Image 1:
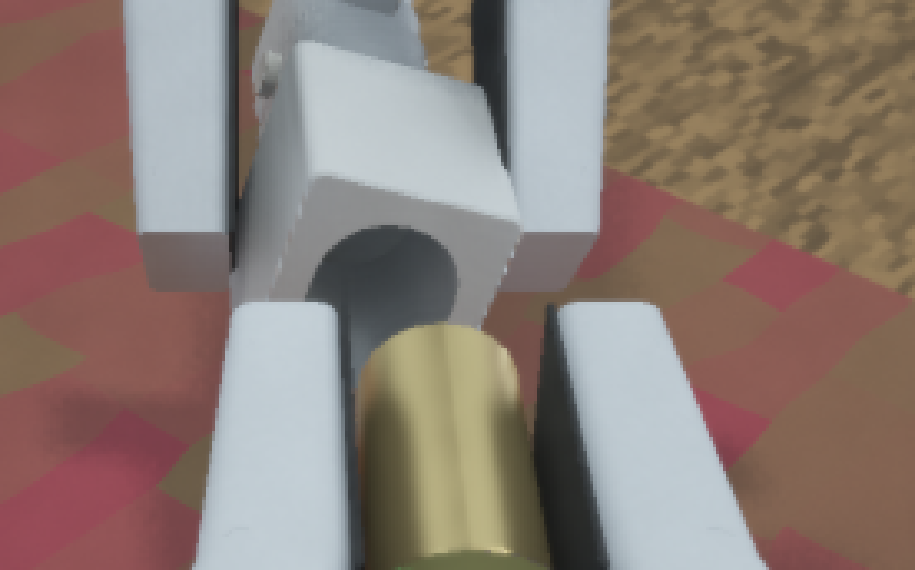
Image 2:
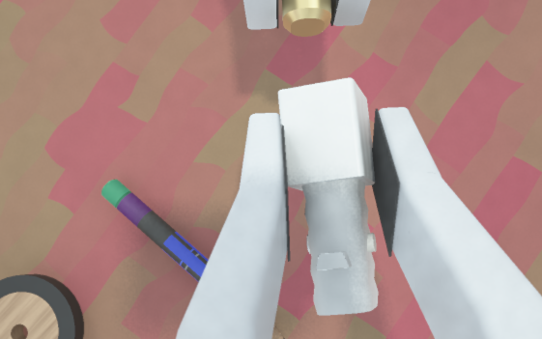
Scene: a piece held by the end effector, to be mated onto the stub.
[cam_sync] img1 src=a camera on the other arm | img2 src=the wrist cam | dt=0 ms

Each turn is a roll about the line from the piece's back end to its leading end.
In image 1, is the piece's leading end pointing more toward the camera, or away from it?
toward
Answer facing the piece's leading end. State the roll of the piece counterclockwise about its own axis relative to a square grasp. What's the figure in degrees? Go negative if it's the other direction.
-17
